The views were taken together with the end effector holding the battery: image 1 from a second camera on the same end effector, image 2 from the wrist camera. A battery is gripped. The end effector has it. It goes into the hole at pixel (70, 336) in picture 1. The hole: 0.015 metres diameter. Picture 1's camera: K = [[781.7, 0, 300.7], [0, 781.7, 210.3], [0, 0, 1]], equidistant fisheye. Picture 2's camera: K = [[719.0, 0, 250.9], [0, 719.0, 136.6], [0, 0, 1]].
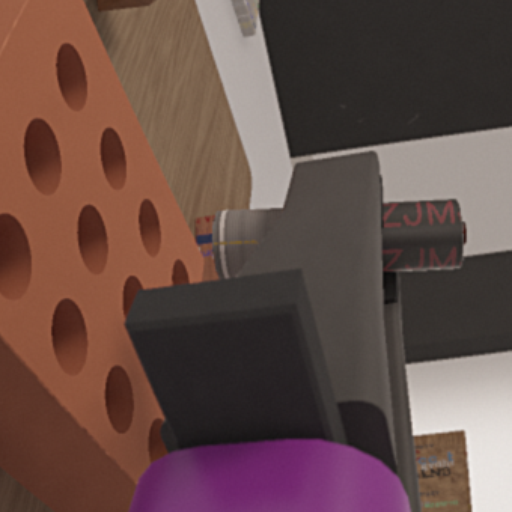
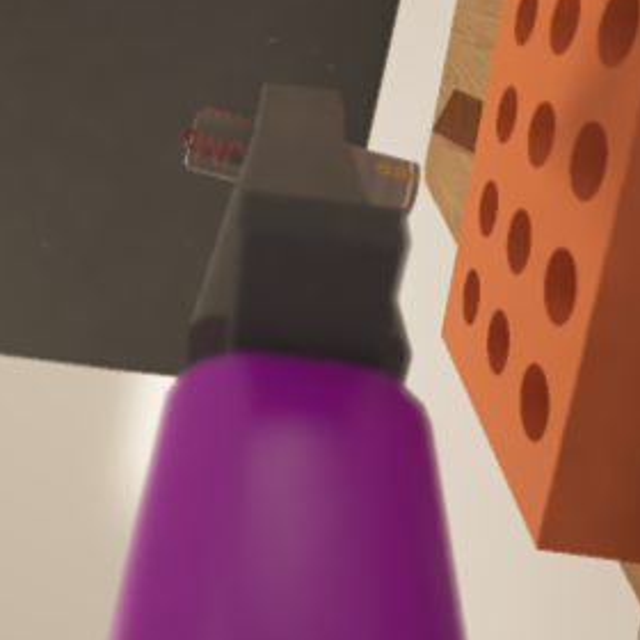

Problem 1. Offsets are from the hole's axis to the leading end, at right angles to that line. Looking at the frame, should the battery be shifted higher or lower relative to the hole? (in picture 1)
Lower
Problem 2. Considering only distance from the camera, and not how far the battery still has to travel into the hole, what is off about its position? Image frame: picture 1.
It is too far from the camera
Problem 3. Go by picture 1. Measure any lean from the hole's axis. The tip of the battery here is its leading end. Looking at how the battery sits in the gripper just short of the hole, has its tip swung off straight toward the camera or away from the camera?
Its tip has swung 6° toward the camera.
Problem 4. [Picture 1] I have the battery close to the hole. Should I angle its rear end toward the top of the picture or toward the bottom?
Top
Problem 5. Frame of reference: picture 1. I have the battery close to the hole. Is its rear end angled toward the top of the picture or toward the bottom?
Bottom
